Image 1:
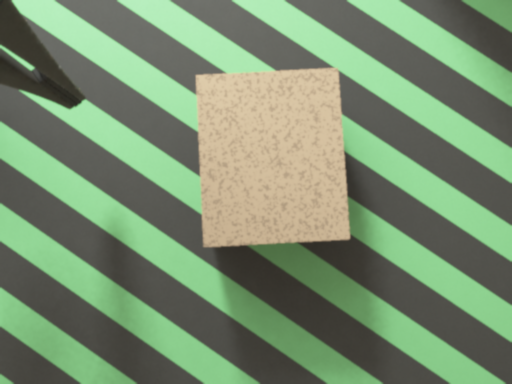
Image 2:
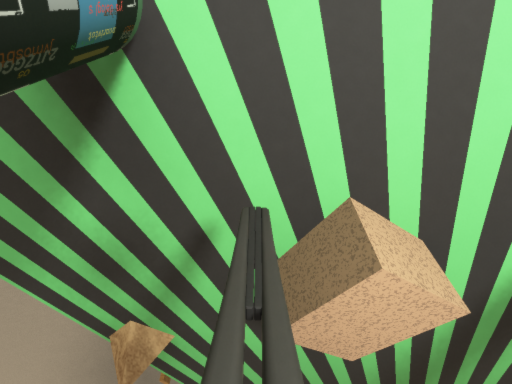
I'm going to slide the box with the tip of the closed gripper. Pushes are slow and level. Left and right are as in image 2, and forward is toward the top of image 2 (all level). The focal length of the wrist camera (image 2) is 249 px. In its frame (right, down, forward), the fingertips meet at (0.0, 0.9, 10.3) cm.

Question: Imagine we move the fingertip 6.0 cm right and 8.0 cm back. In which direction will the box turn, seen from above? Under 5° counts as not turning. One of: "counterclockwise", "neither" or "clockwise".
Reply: neither

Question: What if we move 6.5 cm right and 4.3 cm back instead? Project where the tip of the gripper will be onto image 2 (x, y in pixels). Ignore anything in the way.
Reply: (381, 274)

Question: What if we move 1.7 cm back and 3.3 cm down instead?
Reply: (255, 195)

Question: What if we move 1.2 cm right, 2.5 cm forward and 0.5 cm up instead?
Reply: (289, 168)
